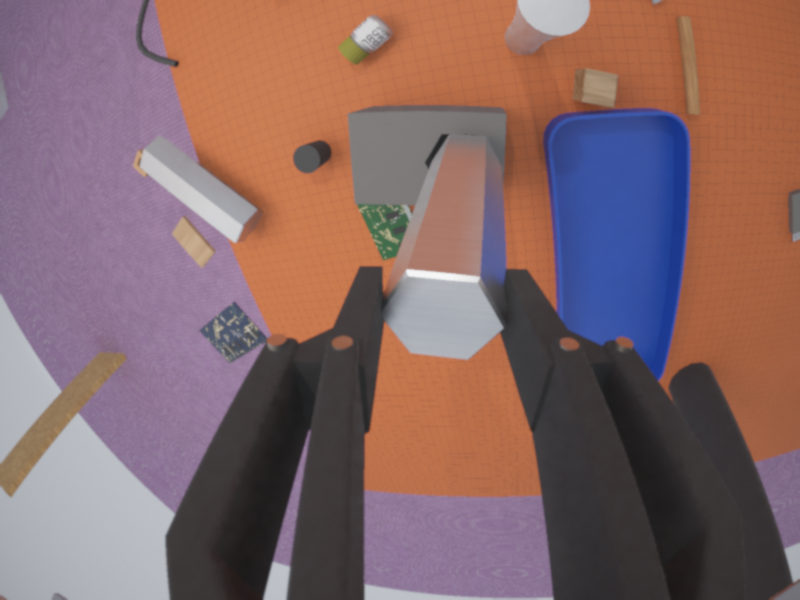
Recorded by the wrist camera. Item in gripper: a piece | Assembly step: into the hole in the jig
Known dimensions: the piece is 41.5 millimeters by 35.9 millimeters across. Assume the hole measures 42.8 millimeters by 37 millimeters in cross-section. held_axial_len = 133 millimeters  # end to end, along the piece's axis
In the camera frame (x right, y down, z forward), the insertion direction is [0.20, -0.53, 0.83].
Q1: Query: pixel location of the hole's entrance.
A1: (459, 163)
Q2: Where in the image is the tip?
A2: (466, 162)
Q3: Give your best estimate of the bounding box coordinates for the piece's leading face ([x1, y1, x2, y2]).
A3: [436, 135, 497, 188]
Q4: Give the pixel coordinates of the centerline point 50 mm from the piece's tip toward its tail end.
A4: (461, 199)
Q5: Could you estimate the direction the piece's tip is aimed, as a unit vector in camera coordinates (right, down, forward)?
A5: [0.19, -0.65, 0.74]
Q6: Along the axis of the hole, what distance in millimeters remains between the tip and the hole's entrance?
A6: Unclear when looking along the axis: roughly 0 to 13 mm. A side view would settle it.
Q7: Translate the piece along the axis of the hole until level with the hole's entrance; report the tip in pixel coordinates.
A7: (467, 161)
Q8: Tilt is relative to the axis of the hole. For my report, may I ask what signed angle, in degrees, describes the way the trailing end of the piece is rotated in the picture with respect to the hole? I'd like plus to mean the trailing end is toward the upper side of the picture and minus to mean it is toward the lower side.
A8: -9°
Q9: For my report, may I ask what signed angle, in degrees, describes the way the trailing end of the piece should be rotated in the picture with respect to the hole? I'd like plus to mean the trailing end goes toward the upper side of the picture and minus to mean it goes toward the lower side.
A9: +9°
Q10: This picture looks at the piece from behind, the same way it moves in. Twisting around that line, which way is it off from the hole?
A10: Clockwise.
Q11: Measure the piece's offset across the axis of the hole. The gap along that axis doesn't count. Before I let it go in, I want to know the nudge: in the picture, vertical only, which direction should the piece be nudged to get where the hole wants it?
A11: Down
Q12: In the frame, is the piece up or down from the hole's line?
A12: It's up from the line in the frame.
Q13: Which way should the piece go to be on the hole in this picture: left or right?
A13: left
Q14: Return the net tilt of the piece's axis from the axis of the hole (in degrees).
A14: 9°
